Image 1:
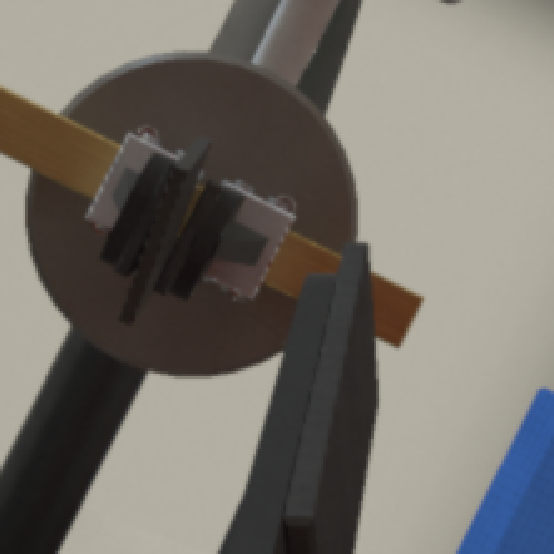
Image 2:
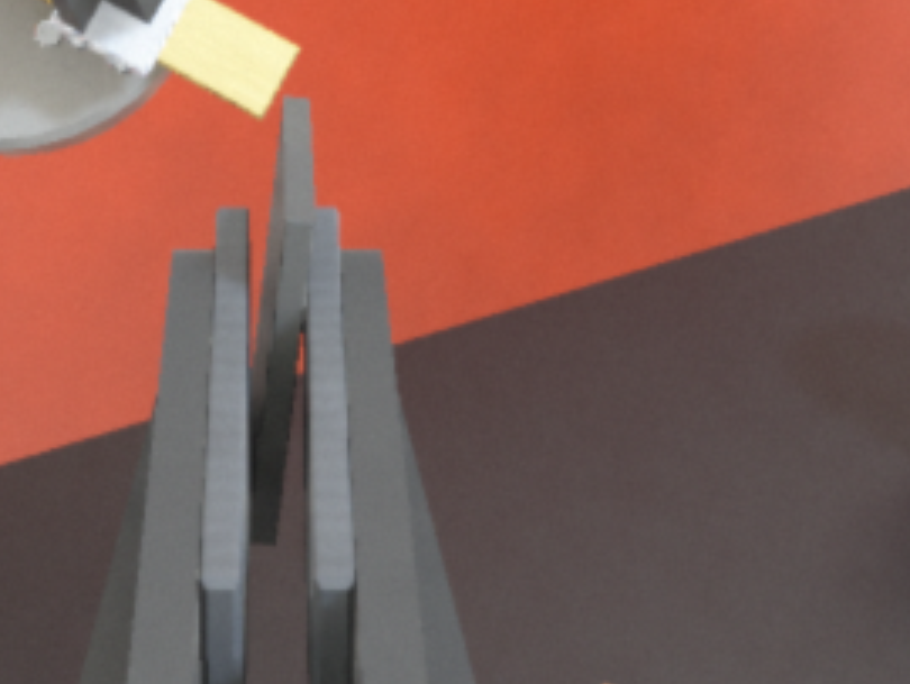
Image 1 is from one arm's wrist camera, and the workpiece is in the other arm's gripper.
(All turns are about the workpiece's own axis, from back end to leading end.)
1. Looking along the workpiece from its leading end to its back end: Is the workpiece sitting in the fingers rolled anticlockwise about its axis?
yes
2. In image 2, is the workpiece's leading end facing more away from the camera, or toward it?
away
